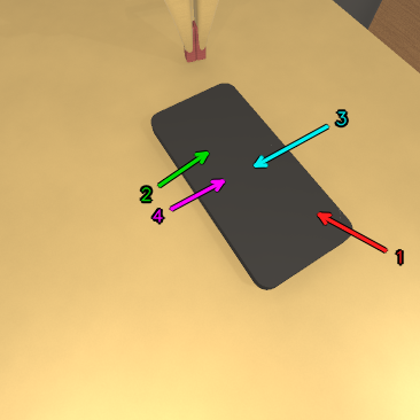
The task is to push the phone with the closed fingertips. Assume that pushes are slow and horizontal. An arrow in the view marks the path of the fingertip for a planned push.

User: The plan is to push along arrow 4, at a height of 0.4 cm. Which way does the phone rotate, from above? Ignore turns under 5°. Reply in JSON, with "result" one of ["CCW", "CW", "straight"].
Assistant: {"result": "straight"}
